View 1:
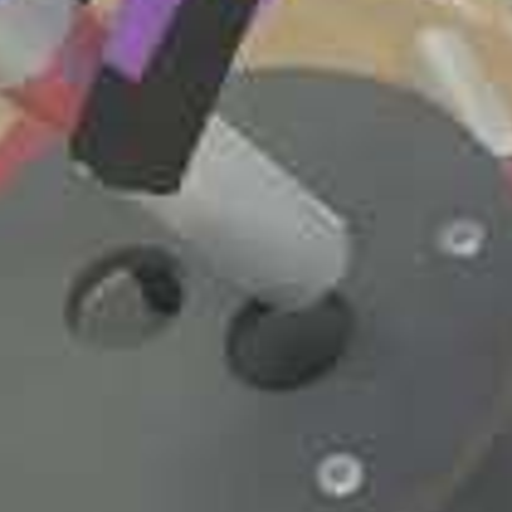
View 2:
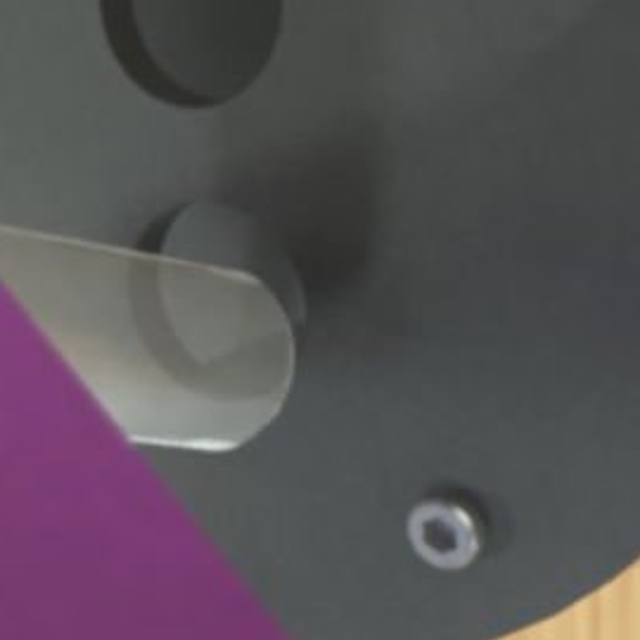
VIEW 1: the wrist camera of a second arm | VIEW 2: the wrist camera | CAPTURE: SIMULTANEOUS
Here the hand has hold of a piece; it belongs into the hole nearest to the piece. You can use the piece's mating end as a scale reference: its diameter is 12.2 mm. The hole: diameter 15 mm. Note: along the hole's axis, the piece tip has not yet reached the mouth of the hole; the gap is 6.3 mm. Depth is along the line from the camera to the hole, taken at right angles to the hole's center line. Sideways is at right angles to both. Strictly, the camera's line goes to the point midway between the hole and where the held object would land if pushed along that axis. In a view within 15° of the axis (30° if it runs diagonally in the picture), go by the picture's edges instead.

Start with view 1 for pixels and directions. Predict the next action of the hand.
Swing the piece's tail end 21° right and 8° toward the camera, pivoting on its tip. Shift the piece 5.3 mm left and 2.4 mm toward the camera. Then slide it straight in.
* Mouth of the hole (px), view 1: (287, 335)
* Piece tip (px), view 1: (310, 267)
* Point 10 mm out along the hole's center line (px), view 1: (263, 281)
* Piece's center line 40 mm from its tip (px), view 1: (64, 67)
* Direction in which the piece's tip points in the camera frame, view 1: [0.63, 0.53, 0.57]
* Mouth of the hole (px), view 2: (213, 302)
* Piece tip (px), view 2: (229, 361)
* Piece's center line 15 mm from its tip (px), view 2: (61, 335)
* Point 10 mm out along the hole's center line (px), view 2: (127, 337)
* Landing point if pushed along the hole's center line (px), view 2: (282, 337)
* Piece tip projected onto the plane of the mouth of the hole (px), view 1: (325, 301)
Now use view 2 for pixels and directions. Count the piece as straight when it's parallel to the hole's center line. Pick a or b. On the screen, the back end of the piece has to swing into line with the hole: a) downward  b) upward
a
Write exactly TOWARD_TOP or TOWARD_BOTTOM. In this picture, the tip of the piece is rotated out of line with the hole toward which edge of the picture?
TOWARD_BOTTOM
